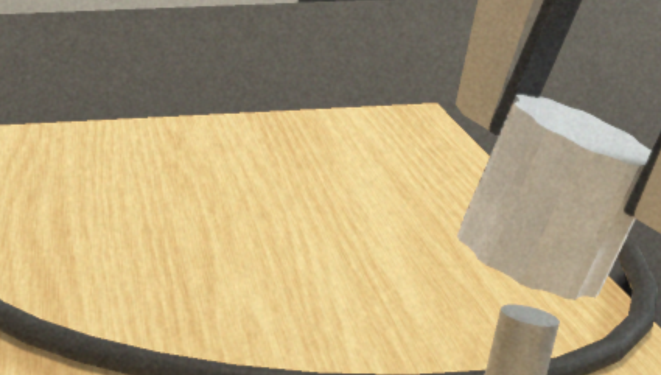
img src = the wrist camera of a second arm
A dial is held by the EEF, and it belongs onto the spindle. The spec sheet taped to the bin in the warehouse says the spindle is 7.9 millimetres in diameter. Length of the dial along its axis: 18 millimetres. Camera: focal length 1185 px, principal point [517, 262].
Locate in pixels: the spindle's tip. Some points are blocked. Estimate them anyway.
[530, 315]
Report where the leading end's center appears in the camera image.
[528, 259]
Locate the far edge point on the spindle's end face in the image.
[532, 307]
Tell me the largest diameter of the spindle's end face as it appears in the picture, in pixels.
61
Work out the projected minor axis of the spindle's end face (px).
17
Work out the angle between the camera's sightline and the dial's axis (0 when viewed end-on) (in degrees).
72
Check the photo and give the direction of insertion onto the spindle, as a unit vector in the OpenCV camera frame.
[-0.23, 0.94, 0.24]
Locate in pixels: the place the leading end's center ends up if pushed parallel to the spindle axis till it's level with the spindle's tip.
[514, 319]
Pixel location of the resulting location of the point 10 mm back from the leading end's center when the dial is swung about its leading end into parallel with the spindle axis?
[547, 182]
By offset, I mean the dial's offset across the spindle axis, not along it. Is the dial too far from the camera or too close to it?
Too close to the camera, by 3.6 mm.
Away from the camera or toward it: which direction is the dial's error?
Toward the camera.
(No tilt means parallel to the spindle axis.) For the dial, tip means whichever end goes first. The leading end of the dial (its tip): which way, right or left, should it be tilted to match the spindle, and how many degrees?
Right, 10°
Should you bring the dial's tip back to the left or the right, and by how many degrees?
The right, 10°
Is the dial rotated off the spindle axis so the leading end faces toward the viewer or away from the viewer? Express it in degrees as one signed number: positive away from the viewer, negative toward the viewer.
5
